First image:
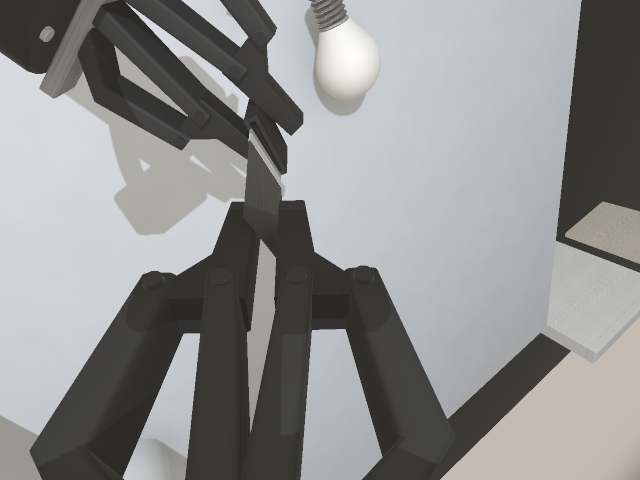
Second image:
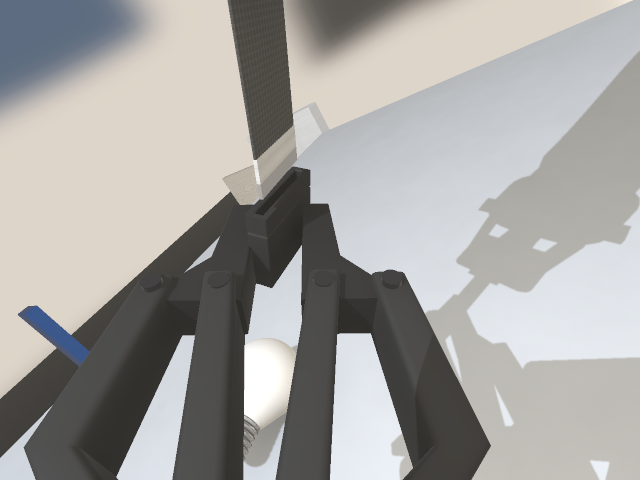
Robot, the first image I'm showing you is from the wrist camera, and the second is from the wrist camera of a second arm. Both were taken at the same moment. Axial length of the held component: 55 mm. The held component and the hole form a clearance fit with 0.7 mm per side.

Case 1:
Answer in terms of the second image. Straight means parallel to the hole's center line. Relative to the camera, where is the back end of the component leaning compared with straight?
Away from the camera
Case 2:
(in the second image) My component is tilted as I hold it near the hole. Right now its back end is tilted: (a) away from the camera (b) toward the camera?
a
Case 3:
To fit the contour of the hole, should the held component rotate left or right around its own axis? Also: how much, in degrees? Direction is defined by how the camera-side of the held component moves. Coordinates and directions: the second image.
3° left
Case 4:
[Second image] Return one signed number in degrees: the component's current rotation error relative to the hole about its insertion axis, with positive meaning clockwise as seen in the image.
-3
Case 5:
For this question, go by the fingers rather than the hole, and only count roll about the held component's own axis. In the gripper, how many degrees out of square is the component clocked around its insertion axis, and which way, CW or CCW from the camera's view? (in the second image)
26° CCW
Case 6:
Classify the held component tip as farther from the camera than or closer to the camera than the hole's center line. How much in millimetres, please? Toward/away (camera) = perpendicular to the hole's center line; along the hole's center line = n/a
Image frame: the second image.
0 mm
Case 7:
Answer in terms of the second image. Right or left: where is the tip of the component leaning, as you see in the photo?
right
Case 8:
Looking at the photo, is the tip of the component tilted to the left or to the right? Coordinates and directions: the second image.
To the right.
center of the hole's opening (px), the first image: (266, 148)
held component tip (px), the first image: (265, 152)
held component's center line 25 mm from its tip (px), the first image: (266, 186)
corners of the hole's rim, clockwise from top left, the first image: (249, 123), (254, 121), (281, 171), (276, 172)
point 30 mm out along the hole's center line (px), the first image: (261, 190)
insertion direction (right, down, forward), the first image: [-0.03, -0.67, 0.75]
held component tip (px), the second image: (280, 177)
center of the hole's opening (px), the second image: (280, 190)
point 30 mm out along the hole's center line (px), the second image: (273, 68)
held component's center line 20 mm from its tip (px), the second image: (270, 97)
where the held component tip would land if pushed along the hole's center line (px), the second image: (280, 190)
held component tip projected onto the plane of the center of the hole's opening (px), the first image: (266, 148)
